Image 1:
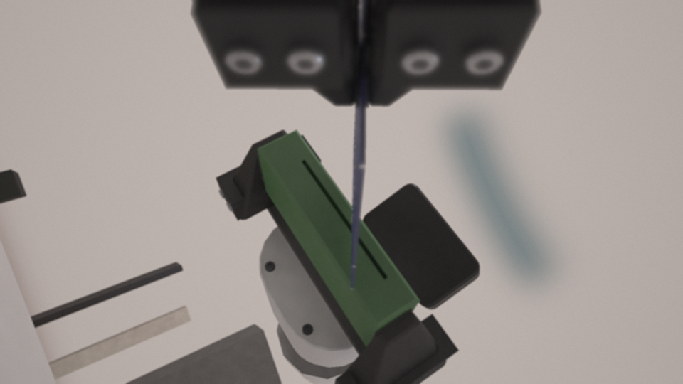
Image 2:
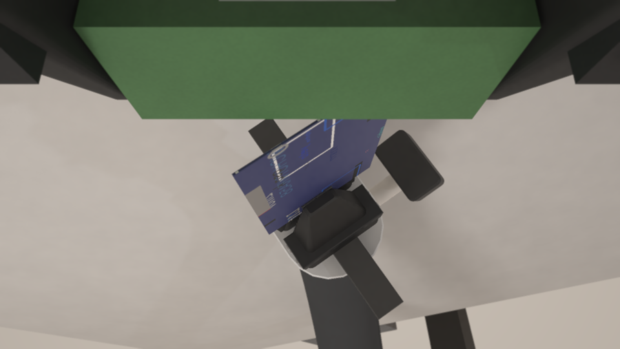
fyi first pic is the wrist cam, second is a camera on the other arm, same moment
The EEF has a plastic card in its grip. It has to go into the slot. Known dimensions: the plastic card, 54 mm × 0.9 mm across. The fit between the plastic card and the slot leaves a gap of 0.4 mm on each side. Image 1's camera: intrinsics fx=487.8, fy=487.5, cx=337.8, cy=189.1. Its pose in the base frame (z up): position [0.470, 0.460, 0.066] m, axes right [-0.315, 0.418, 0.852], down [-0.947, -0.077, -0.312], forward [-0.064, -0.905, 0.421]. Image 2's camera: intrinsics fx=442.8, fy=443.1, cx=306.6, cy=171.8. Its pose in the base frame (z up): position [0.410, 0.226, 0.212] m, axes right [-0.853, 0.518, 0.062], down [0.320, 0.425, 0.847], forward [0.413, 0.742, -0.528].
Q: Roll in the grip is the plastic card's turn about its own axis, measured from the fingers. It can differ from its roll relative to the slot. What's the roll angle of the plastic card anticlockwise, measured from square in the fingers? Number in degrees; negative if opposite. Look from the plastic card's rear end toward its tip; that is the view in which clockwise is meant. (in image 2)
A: 0
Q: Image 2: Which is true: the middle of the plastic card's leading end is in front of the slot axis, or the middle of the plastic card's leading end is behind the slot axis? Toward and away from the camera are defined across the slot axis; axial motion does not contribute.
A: in front
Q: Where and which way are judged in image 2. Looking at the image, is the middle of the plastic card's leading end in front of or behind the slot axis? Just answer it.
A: in front
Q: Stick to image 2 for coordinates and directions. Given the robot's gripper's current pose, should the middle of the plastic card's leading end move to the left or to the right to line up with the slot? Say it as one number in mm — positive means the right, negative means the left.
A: -2.6
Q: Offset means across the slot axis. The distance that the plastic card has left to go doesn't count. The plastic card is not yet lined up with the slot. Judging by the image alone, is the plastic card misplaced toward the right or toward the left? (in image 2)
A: Toward the right
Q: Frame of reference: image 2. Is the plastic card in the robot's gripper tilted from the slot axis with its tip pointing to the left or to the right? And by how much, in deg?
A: 1° left
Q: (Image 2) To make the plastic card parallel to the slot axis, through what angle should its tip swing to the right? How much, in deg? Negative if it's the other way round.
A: 1
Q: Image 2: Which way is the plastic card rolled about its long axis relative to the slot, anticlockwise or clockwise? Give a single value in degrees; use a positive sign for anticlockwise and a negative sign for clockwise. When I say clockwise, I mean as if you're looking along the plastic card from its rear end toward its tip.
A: -34
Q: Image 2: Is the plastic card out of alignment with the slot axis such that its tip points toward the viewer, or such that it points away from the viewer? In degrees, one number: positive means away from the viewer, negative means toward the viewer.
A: -3
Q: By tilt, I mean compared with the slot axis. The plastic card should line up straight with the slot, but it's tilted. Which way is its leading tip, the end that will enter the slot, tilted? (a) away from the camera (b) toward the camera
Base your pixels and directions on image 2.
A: b
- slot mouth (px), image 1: (342, 215)
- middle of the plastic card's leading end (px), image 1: (353, 213)
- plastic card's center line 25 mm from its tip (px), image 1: (355, 181)
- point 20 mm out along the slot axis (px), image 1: (344, 189)
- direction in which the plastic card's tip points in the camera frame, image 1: [0.00, 0.43, 0.90]
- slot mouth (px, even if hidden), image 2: (312, 101)
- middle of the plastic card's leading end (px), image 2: (321, 118)
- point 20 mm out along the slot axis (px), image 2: (311, 135)
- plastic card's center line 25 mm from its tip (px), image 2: (321, 151)
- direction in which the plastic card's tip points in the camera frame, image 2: [-0.02, -0.30, -0.95]
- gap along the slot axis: 3.2 mm
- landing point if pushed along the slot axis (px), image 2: (322, 112)
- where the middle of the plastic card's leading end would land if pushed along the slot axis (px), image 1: (352, 217)
